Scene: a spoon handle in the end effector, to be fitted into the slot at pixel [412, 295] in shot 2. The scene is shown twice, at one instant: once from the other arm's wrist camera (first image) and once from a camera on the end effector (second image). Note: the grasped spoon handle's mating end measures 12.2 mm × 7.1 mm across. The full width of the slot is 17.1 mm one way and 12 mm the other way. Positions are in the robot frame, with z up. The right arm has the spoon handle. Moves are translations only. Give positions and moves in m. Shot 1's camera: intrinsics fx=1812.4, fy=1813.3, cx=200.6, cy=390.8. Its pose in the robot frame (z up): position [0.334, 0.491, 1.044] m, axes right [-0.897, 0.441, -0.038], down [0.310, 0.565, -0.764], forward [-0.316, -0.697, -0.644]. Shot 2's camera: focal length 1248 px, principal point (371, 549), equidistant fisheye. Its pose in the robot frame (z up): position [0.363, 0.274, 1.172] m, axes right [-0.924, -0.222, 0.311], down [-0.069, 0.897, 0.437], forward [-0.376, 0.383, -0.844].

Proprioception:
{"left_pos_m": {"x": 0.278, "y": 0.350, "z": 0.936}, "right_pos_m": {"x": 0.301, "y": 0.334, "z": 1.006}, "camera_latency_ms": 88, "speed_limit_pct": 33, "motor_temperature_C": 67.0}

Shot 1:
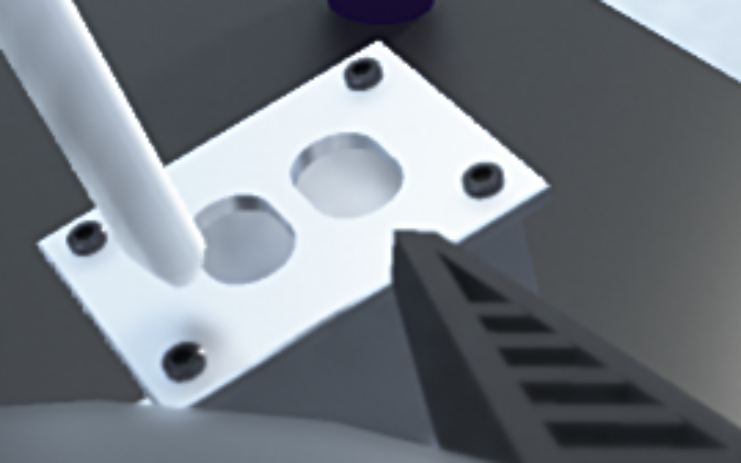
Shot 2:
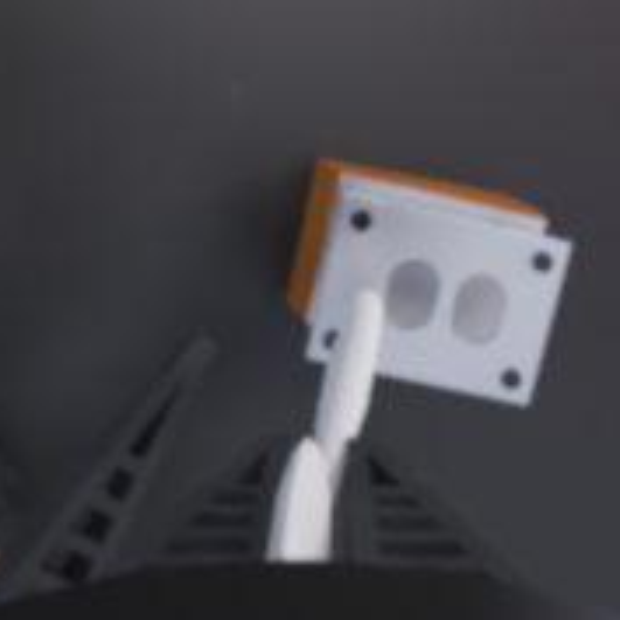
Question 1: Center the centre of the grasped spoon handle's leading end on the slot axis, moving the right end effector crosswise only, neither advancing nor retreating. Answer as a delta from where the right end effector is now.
{"x": -0.009, "y": -0.005, "z": 0.003}
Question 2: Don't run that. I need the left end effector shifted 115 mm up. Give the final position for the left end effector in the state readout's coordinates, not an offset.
{"x": 0.278, "y": 0.350, "z": 1.051}
